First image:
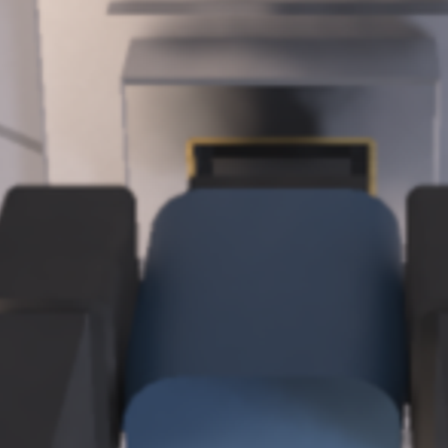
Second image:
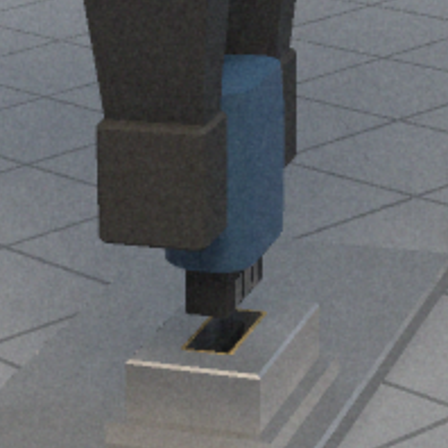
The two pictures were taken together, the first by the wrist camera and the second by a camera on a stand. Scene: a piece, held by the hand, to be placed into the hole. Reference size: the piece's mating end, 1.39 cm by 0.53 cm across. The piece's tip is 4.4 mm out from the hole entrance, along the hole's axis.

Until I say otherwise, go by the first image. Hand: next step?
It's lined up and straight, so slide it straight in.
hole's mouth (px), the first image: (281, 173)
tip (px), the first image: (279, 202)
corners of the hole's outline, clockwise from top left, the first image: (192, 142), (369, 142), (369, 202), (194, 202)
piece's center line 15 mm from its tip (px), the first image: (271, 319)
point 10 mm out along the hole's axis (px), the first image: (277, 243)
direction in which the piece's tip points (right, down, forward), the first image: [0.00, -0.32, 0.95]
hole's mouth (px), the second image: (224, 330)
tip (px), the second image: (224, 297)
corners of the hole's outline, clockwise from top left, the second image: (221, 308), (263, 312), (228, 353), (184, 348)
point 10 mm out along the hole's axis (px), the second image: (224, 253)
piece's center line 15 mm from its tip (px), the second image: (224, 179)
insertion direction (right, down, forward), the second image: [0.08, 0.92, 0.39]
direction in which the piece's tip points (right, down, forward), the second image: [0.08, 0.92, 0.39]
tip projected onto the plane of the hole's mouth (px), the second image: (224, 330)
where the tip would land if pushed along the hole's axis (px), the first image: (281, 173)
